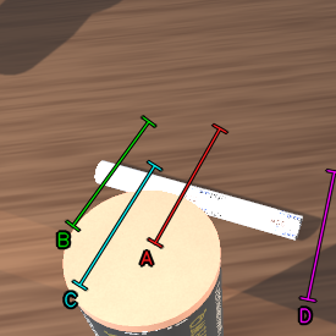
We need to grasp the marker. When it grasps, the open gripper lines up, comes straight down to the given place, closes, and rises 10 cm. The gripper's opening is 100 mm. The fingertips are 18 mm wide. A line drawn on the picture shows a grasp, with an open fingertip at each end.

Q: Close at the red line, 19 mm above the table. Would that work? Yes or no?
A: No
